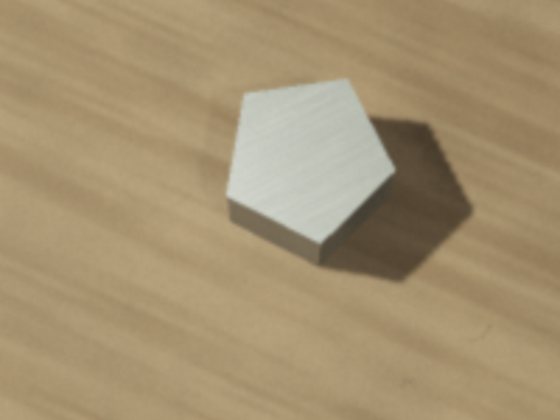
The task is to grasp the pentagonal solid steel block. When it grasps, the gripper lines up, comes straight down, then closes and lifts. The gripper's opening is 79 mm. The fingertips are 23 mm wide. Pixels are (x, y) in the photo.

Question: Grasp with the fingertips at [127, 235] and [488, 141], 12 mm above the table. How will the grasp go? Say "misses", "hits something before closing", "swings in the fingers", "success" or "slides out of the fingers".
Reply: success
